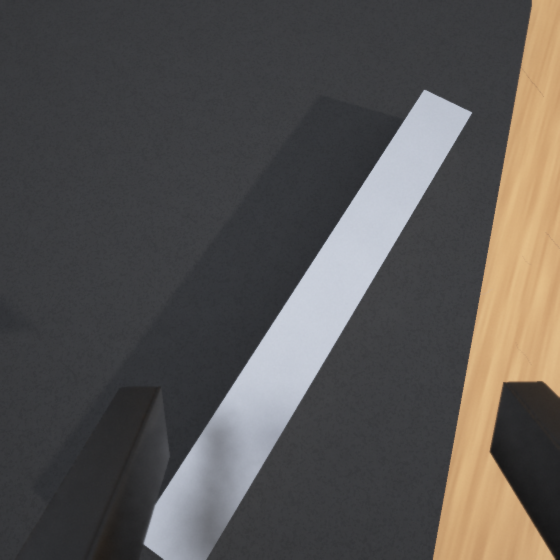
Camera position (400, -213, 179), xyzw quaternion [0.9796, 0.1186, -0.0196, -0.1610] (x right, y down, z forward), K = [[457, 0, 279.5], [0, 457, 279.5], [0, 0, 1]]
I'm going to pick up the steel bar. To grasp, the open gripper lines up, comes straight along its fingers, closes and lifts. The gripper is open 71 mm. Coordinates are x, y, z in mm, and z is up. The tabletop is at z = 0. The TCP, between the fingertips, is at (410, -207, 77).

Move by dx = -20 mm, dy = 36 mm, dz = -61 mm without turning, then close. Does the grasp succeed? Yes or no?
No
